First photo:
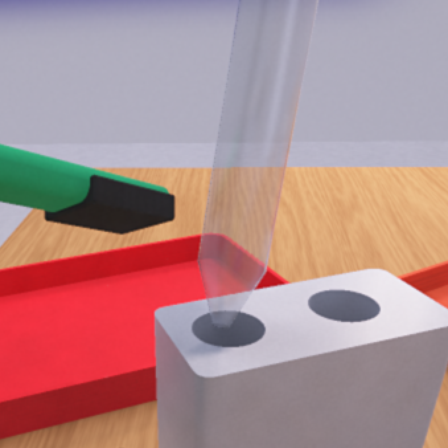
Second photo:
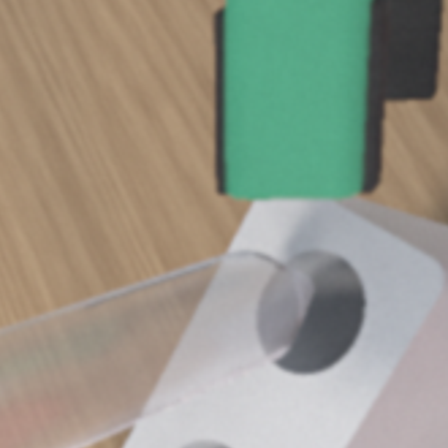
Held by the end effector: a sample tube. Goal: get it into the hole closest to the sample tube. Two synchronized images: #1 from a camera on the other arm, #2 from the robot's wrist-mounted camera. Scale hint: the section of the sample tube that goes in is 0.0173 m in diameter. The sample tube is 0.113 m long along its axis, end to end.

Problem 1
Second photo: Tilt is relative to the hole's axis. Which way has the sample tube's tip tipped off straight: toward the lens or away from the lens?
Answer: Away from the lens, by 8°.

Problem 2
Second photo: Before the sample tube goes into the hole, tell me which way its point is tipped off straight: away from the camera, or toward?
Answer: Away

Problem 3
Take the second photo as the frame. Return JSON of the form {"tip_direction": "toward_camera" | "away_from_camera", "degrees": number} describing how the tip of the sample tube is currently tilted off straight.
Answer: {"tip_direction": "away_from_camera", "degrees": 8}

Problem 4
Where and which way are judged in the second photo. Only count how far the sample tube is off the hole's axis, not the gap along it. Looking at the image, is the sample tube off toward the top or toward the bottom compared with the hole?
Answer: It's off toward the top of the image.

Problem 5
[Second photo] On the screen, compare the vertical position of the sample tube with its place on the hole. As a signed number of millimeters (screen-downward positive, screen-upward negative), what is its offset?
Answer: -3.5 mm

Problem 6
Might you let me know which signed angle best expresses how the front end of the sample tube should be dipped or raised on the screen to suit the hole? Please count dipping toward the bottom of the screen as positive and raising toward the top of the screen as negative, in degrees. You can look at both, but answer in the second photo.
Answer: +17°

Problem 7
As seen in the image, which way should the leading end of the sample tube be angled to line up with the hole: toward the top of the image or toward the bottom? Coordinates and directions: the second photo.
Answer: bottom
